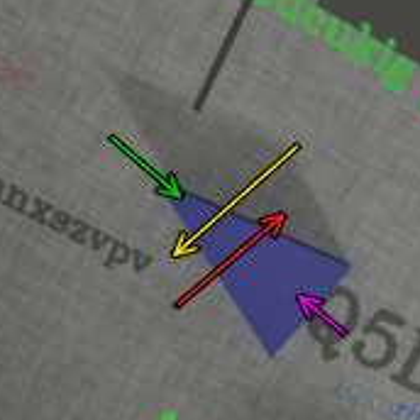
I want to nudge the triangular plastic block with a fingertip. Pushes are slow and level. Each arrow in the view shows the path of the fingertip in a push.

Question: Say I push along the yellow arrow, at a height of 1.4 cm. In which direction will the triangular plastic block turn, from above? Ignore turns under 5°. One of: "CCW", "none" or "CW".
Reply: CCW
